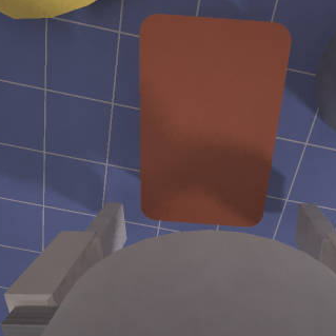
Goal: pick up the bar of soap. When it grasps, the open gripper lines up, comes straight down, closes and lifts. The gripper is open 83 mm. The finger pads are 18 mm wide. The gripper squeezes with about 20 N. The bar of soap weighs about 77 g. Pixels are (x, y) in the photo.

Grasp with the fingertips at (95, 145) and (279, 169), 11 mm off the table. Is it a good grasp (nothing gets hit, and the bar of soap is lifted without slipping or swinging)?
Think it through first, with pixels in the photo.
Way in: clear.
The fingers overlap it by 13 mm from their tips.
Width at the pads: 51 mm
Once gripped, the pads press on it head-on.
Weight: about 77 g
Center of mass: (208, 126), 15 mm horizontally from the middle of where it's gripped
The pads can hold that.
Answer: Yes
